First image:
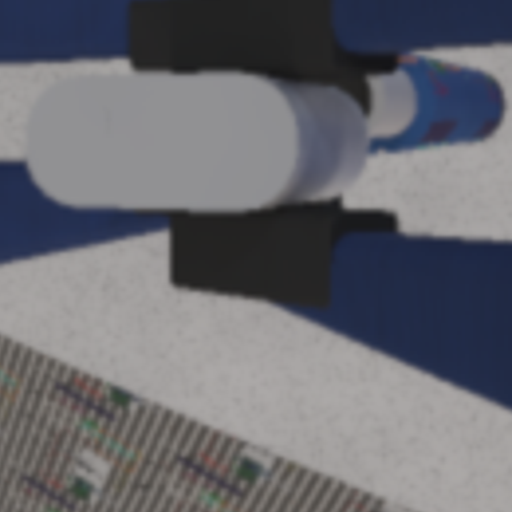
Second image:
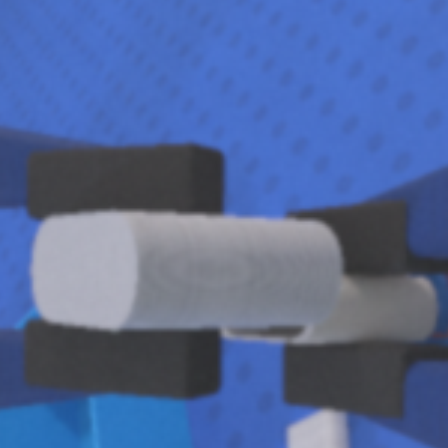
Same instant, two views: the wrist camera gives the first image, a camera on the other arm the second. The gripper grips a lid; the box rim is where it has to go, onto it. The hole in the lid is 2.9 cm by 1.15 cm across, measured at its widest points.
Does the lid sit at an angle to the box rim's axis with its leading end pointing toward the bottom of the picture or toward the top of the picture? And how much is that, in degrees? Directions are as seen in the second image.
Up, 1°

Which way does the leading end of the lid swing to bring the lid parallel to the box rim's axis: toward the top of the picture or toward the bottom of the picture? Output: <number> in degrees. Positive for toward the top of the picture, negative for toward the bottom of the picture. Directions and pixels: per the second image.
-1

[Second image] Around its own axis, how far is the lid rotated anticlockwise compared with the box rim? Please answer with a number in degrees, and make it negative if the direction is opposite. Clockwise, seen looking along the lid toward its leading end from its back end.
-2

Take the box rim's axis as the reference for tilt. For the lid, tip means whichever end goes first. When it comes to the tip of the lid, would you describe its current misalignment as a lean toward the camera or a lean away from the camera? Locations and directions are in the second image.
Away

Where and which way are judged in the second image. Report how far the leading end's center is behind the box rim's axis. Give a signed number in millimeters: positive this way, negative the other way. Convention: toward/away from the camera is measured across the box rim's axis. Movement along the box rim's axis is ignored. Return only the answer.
-4.0
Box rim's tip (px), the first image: (280, 101)
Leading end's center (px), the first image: (249, 142)
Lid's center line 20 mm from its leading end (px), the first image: (194, 141)
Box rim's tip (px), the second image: (262, 307)
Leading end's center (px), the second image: (273, 272)
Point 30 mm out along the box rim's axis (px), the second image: (78, 304)
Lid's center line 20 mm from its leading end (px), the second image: (155, 270)
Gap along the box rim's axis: 0.7 mm
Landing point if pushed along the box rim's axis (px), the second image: (278, 272)
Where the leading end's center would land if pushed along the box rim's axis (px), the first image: (251, 142)

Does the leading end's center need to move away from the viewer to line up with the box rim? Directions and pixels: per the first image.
No

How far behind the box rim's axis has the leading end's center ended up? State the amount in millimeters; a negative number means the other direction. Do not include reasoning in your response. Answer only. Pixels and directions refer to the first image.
4.0
